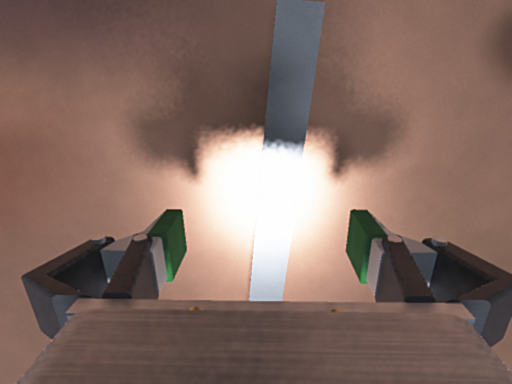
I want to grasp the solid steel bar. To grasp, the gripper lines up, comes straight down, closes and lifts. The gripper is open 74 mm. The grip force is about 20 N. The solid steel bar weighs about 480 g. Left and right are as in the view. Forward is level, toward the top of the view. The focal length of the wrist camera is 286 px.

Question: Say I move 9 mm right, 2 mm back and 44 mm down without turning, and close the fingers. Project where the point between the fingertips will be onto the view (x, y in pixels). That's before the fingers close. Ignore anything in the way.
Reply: (279, 199)

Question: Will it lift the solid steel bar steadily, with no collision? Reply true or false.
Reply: true

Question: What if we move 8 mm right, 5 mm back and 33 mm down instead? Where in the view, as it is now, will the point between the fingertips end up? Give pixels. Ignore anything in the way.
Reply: (279, 210)

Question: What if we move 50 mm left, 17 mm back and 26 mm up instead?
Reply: (139, 298)

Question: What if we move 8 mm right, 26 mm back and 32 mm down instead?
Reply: (278, 243)

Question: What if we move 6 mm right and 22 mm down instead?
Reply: (276, 210)

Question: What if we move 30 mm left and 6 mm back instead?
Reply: (201, 241)

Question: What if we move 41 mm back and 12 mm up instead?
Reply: (264, 320)

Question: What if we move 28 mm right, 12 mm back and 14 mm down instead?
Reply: (319, 239)
